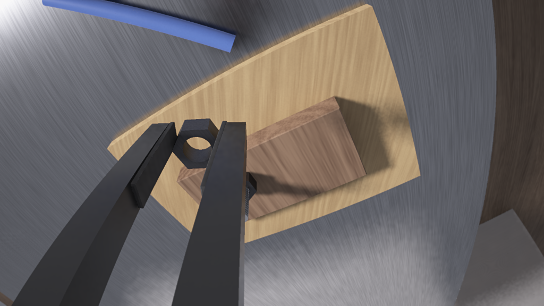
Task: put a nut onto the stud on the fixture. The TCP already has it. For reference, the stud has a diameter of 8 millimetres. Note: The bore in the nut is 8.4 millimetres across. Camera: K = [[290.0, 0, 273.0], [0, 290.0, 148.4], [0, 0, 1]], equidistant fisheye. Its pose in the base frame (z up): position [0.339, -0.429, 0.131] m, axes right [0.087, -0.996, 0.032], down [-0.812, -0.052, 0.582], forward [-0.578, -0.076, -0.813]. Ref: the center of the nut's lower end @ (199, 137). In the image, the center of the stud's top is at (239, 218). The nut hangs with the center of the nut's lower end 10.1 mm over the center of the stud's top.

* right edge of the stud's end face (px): (247, 219)
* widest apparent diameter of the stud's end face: 18 px
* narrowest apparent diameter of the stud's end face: 11 px
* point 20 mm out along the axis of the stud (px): (236, 257)
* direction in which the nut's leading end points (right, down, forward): [-0.11, -0.54, 0.83]
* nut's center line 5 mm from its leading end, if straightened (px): (196, 147)
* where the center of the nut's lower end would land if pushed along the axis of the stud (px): (205, 120)
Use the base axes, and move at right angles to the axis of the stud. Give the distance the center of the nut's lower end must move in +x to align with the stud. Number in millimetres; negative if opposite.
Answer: -47
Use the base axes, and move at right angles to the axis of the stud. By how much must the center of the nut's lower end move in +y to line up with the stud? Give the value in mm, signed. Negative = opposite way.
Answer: -12
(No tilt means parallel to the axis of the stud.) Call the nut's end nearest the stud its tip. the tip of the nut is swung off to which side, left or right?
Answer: left
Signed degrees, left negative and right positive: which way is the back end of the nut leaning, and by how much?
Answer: +4°
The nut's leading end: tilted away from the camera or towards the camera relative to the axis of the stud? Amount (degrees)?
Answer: away, 4 degrees
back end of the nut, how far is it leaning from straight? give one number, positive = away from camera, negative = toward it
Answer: -4°
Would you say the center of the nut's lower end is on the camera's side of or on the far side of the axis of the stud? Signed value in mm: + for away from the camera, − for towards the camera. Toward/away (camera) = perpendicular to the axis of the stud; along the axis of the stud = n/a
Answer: -45
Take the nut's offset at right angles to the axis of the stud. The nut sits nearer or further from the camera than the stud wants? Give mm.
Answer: Nearer, 45 mm.
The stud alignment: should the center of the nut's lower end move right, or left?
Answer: right
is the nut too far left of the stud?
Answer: yes
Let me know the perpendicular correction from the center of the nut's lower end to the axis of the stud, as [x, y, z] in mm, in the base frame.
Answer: [-47.1, -11.8, 0.0]
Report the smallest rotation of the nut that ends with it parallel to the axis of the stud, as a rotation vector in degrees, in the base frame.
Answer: [-4, -3, 0]
